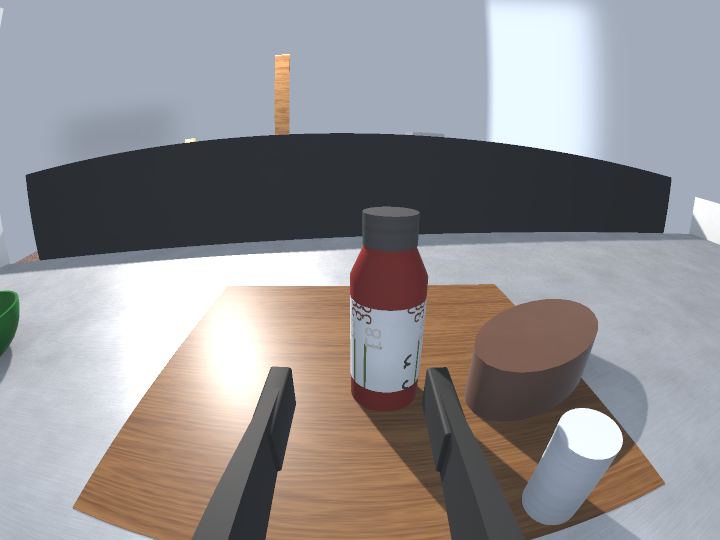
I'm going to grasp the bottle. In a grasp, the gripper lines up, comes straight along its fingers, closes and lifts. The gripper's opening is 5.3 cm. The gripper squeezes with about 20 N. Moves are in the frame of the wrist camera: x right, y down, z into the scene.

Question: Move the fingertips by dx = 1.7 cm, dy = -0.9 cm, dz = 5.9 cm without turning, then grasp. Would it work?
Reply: Yes.

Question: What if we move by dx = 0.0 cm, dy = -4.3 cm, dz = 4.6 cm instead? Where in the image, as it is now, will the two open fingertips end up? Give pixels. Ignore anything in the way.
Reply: (308, 278) and (409, 278)

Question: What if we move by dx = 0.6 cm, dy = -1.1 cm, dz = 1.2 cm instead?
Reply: (311, 353) and (433, 353)

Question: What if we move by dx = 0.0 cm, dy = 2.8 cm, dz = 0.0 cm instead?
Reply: (297, 445) and (420, 445)

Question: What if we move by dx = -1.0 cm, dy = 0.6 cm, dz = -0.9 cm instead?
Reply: (265, 406) and (401, 409)

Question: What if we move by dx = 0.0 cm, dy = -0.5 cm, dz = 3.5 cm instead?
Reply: (306, 354) and (411, 355)

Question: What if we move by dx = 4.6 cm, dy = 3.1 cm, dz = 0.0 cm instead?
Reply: (404, 451) and (516, 440)

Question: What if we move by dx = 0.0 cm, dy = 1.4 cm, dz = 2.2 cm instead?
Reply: (304, 397) and (414, 397)
